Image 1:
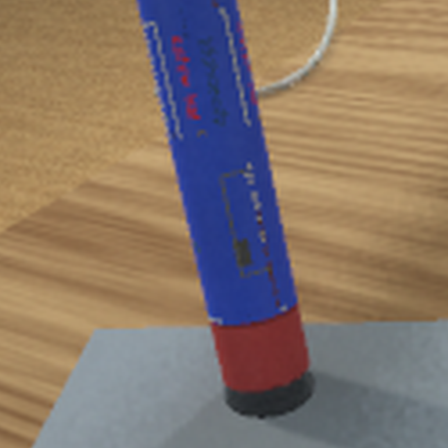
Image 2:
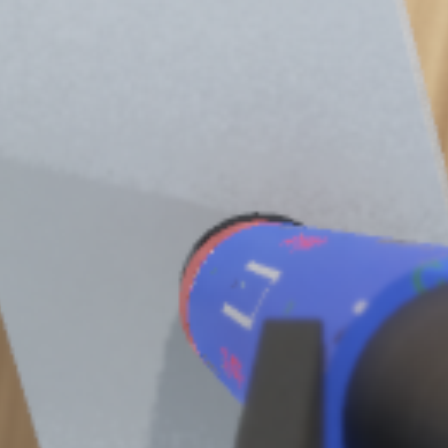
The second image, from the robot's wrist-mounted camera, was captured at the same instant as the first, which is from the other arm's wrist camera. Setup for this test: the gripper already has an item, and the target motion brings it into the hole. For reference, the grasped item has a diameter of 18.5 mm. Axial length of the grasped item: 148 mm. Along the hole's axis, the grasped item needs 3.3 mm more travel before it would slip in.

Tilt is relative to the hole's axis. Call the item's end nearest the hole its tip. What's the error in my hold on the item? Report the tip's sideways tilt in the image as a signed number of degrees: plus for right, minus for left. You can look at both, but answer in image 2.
-12°

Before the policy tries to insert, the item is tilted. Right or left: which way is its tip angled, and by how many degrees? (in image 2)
Left, 12 degrees

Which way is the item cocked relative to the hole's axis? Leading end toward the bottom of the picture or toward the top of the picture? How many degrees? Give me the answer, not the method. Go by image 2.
down, 10°

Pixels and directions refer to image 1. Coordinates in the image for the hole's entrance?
[269, 388]

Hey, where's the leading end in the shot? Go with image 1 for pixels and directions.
[267, 375]

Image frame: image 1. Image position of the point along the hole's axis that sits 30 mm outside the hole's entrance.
[251, 264]

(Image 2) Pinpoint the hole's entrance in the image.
[261, 294]

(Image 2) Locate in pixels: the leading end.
[259, 301]

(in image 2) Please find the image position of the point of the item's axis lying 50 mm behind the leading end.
[321, 335]

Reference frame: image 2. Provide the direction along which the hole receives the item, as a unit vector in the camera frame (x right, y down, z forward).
[0.00, -0.16, 0.99]

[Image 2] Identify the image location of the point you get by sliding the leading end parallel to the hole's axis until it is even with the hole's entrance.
[261, 294]

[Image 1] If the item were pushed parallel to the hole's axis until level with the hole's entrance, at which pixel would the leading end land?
[269, 387]
